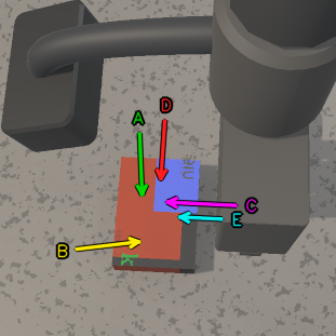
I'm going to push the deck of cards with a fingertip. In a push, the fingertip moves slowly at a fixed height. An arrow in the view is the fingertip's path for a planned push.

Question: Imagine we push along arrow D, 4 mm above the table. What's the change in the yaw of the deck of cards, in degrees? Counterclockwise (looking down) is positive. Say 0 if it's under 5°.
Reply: 0
